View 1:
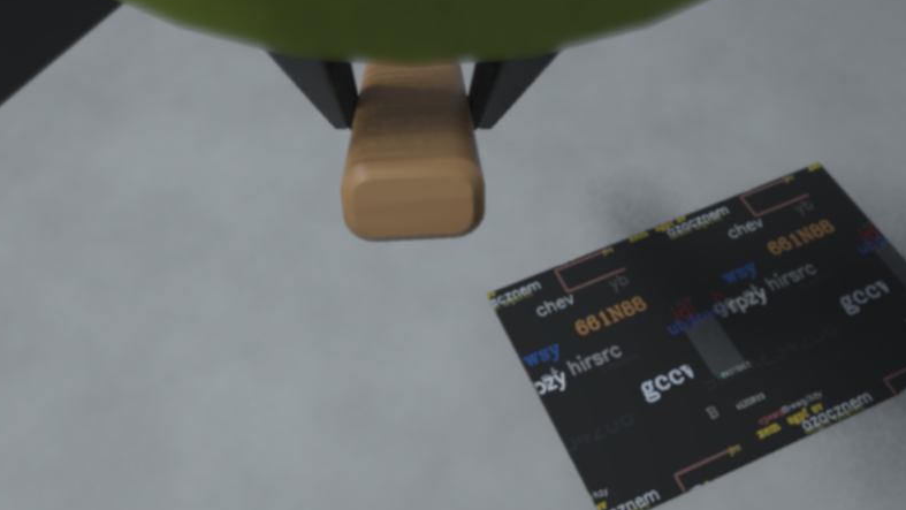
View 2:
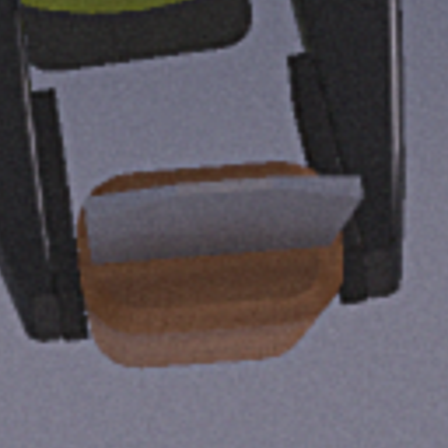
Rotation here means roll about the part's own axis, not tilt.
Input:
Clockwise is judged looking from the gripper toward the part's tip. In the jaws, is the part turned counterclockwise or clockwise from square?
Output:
counterclockwise
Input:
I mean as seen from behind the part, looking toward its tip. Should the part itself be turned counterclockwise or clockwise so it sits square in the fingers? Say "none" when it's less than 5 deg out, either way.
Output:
none
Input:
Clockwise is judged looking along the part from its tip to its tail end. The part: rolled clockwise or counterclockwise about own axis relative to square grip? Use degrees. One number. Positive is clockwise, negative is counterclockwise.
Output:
+3
